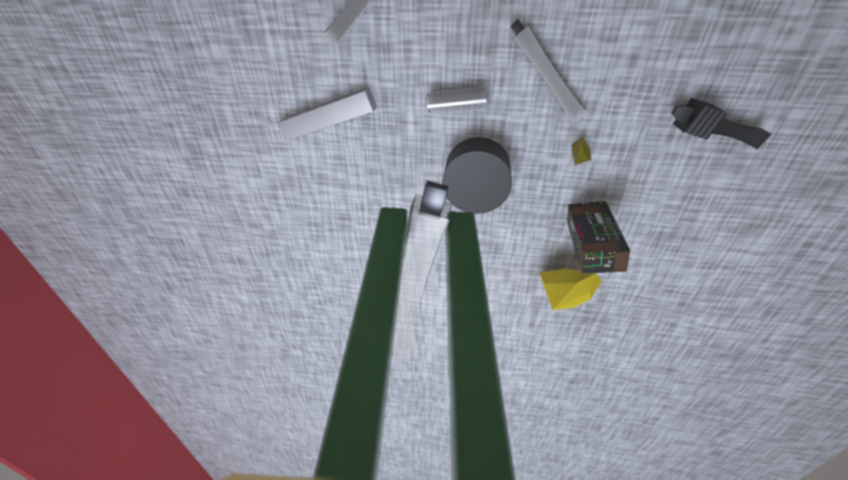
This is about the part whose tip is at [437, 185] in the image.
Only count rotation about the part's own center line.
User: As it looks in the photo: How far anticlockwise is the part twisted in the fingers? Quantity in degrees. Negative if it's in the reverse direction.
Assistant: -8.3
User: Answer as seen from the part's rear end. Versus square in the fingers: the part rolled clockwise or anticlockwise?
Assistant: anticlockwise
